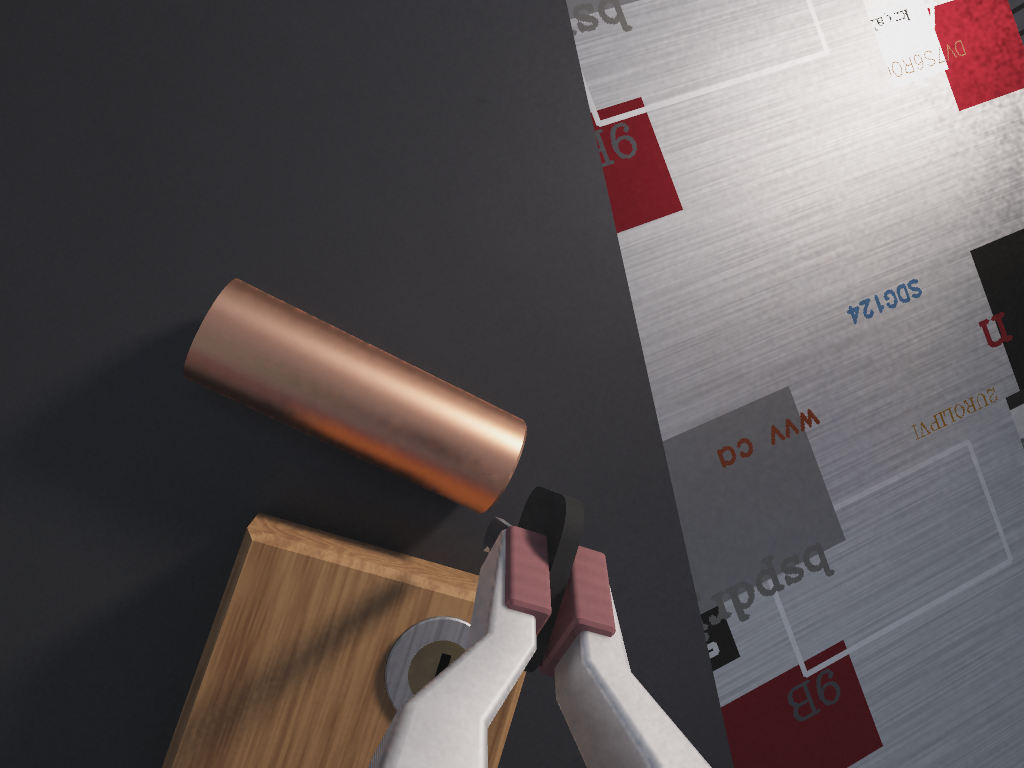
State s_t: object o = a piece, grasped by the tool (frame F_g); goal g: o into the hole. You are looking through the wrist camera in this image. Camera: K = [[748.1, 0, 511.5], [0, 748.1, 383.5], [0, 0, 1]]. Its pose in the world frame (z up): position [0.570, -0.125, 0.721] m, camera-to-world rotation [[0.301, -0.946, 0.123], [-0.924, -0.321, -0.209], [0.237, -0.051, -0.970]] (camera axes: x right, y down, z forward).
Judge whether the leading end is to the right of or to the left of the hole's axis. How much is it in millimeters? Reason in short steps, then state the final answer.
Leading end at [489, 534], hole at [440, 673]
Gap along the axis ≈ 7.1 mm
Pushed straight in, it lands at [483, 529]
Its miss has a component of 42.0 px right
Scale that way ≈ 4.54 px/mm
Offset = 42.0 / 4.54 = 9.3 mm
Answer: Right, 9.3 mm
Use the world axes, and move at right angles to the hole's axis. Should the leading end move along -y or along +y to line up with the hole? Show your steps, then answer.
Move right ≈ -9.3 mm, along [0.31, -0.95, 0.00]
Move toward the bottom of the picture ≈ 30.4 mm, along [-0.95, -0.31, 0.00]
y: -9.3 × -0.95 + 30.4 × -0.31 = -0.6 mm
Answer: -y
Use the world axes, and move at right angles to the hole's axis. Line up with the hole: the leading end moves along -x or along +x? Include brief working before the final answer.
Move right ≈ -9.3 mm, along [0.31, -0.95, 0.00]
Move toward the bottom of the picture ≈ 30.4 mm, along [-0.95, -0.31, 0.00]
x: -9.3 × 0.31 + 30.4 × -0.95 = -31.8 mm
Answer: -x
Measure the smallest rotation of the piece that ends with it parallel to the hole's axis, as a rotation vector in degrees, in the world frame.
[2, 1, 0]
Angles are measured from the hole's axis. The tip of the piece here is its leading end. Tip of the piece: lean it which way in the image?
Left
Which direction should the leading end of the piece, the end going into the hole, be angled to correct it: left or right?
left
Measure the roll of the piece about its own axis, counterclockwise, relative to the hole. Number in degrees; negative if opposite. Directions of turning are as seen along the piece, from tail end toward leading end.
0
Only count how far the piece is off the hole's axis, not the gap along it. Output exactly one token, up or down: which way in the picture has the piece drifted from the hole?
up
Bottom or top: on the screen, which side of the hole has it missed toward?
top
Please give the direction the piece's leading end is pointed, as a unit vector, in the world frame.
[0.02, -0.03, -1.00]
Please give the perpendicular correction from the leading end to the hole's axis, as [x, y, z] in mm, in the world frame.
[-31.8, -0.6, 0.0]
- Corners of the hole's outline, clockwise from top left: [442, 653], [451, 655], [439, 694], [429, 691]
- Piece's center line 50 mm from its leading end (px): [549, 586]
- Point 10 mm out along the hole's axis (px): [447, 689]
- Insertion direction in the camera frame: [-0.24, 0.05, 0.97]
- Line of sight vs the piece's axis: 13 degrees
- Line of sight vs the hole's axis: 20 degrees
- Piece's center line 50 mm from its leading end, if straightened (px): [561, 583]
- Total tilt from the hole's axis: 2 degrees
